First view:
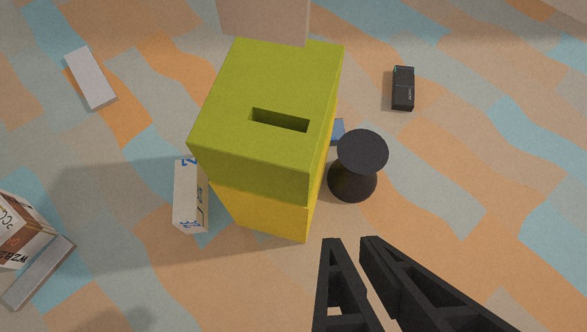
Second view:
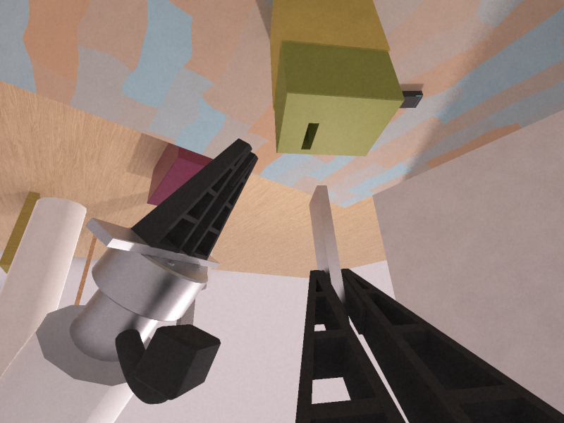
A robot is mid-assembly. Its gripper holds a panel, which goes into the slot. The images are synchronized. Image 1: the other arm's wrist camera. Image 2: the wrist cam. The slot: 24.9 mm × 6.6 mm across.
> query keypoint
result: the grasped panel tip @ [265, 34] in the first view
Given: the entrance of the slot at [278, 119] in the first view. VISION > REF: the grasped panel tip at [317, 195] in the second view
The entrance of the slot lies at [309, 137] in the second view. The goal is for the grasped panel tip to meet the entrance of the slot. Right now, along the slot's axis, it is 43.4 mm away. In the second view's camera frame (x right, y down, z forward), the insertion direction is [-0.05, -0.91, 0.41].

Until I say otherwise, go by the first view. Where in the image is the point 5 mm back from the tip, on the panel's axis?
[264, 19]
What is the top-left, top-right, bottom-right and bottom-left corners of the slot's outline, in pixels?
[252, 106], [310, 119], [306, 133], [247, 119]
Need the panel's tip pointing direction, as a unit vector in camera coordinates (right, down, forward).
[-0.01, 0.45, 0.89]
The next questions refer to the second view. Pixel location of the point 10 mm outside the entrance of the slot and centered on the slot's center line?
[311, 149]
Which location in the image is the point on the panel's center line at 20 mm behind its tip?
[322, 228]
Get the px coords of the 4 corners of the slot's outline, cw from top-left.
[308, 122], [319, 123], [310, 149], [300, 149]
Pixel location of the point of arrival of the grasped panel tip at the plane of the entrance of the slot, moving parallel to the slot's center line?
[310, 135]
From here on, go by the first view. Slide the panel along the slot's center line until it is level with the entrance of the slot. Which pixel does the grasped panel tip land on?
[275, 118]
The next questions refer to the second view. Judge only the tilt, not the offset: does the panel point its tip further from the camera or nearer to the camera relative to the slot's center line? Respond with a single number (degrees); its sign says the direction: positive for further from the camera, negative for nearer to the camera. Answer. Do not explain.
-2
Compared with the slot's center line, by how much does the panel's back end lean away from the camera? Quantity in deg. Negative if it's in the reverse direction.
2
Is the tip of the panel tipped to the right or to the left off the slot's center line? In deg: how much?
left, 1°
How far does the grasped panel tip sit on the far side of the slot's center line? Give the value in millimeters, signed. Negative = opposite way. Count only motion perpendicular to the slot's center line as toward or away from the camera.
-1
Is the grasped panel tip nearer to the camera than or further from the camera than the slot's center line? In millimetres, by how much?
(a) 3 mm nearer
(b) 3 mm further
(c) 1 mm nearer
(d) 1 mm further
c
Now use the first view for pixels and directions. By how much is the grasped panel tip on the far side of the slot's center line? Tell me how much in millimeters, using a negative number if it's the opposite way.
1
